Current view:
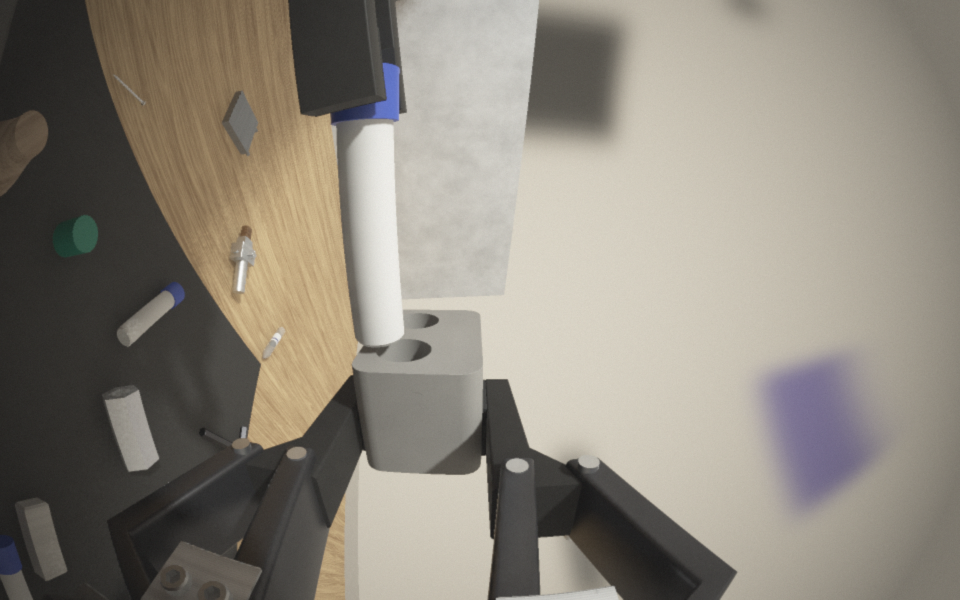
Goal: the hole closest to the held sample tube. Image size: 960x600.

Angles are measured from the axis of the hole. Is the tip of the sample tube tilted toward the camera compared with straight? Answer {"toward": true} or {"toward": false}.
{"toward": false}

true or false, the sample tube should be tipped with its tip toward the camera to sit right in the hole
true

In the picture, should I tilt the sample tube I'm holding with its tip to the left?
Yes

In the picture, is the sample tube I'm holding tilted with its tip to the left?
No

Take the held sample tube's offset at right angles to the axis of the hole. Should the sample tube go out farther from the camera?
No

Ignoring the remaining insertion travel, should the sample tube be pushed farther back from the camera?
No.

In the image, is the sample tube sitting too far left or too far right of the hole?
Left

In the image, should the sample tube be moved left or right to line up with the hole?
Right
